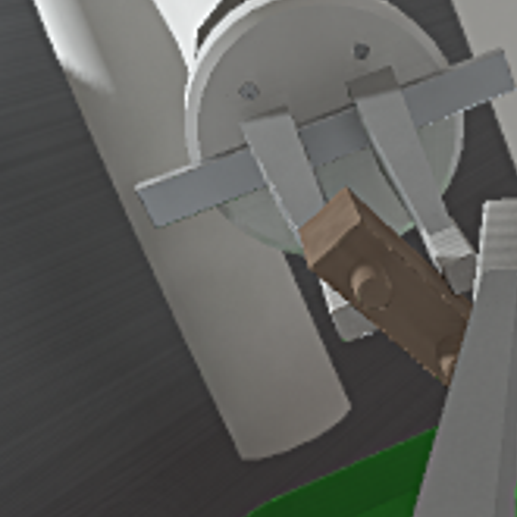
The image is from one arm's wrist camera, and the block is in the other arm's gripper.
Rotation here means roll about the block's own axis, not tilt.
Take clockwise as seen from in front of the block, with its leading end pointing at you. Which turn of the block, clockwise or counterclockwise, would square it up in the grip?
clockwise

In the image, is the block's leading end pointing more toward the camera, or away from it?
toward
